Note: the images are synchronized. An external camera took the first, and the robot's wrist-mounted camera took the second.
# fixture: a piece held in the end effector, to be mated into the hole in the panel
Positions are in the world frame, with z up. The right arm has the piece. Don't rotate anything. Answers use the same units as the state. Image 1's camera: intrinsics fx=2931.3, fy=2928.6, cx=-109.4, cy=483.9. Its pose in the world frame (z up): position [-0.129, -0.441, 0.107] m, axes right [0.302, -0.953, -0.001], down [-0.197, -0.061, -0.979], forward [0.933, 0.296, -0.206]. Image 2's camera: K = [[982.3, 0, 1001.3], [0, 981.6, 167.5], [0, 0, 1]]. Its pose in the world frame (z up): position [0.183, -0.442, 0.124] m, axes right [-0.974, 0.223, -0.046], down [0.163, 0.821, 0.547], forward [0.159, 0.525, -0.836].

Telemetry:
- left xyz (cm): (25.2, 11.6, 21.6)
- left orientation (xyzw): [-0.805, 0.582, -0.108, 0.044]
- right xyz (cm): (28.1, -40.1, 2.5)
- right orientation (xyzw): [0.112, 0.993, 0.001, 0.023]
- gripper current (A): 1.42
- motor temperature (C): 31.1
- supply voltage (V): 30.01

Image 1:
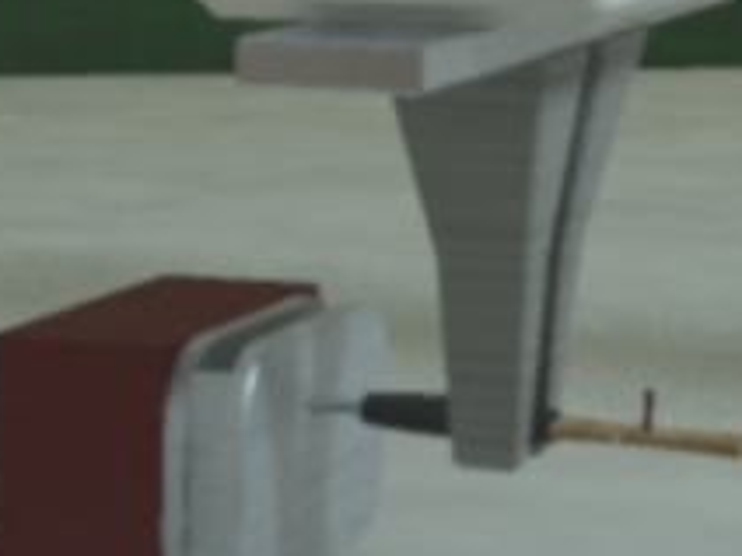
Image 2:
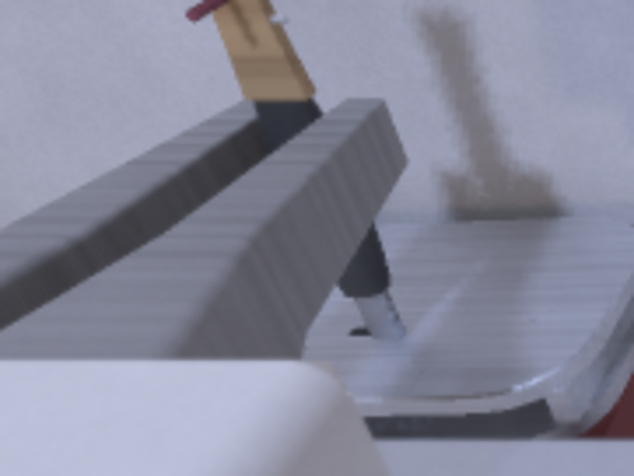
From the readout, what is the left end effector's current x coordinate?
25.2 cm

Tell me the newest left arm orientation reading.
[-0.805, 0.582, -0.108, 0.044]

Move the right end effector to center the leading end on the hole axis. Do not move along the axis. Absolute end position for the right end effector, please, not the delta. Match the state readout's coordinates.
(28.6, -40.2, 2.3)
